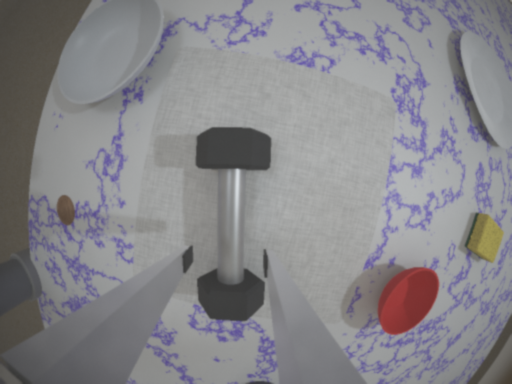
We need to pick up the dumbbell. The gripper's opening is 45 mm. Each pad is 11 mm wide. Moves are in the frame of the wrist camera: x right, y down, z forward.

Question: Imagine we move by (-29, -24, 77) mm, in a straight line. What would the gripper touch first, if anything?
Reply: The dumbbell

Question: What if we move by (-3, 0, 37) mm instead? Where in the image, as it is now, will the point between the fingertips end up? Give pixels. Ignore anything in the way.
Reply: (230, 242)

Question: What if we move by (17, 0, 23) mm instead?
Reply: (255, 247)
